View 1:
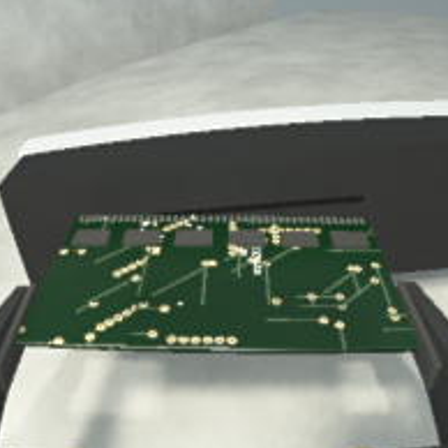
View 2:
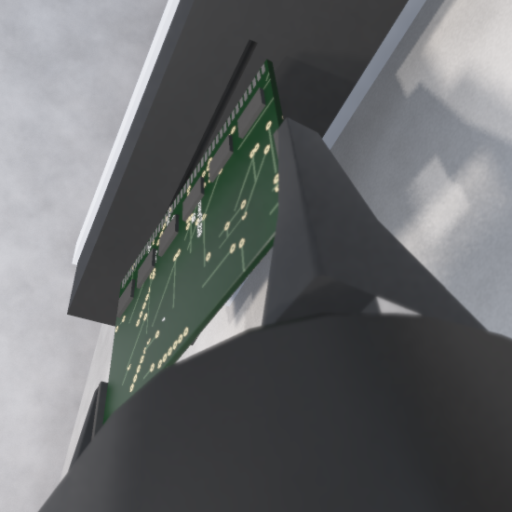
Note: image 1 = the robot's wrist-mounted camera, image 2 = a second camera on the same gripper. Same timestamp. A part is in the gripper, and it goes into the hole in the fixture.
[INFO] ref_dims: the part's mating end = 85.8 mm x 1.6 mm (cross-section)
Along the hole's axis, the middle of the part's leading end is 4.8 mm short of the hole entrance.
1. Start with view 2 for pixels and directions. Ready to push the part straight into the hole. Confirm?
Not yet. Roll the part 6° counterclockwise, as seen from its back end. Then push it straight in.

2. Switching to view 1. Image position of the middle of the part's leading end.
[220, 217]

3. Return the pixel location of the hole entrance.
[220, 210]

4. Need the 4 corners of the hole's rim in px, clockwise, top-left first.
[85, 221], [359, 195], [358, 202], [87, 227]

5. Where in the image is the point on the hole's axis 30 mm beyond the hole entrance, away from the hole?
[221, 267]

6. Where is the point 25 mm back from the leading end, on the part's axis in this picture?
[218, 266]

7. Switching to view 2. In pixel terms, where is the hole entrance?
[187, 177]

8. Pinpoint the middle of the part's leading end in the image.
[185, 187]

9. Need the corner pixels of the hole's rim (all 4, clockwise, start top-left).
[246, 44], [255, 48], [142, 277], [135, 275]

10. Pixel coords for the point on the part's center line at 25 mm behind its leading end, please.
[184, 250]

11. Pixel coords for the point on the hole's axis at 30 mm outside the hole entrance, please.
[186, 249]

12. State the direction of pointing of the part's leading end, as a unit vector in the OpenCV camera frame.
[-0.03, -0.67, 0.74]

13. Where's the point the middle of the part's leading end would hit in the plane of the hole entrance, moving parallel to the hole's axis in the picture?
[185, 177]

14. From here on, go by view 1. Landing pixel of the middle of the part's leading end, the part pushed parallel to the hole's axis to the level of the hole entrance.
[220, 209]

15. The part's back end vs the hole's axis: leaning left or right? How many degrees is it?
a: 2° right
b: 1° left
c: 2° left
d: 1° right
c

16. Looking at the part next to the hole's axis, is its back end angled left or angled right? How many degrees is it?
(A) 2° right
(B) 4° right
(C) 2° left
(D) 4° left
C
